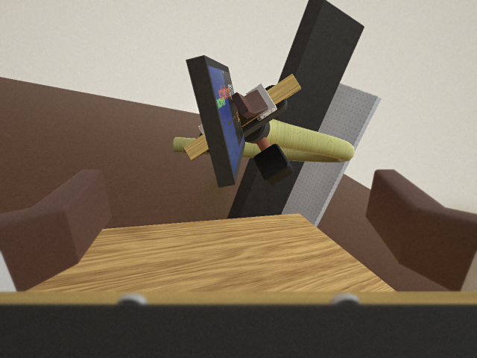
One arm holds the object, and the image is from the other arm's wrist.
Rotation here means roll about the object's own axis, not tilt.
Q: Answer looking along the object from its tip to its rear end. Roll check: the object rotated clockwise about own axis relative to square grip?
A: yes
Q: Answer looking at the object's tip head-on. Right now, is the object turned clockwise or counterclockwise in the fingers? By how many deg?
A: clockwise, 21°
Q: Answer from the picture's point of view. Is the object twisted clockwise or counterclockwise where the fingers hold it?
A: clockwise
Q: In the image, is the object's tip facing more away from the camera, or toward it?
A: toward
